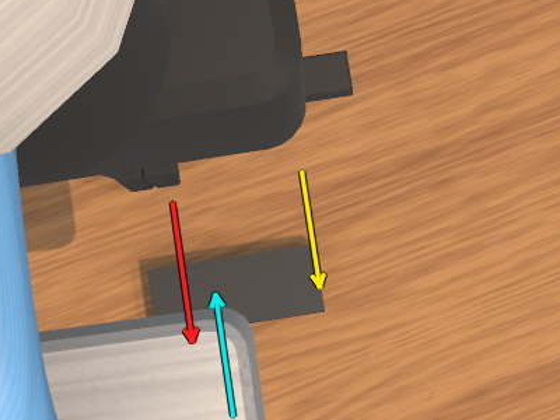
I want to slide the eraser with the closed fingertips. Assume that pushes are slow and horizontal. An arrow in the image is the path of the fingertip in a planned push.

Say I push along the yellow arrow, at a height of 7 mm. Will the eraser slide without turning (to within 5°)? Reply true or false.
false
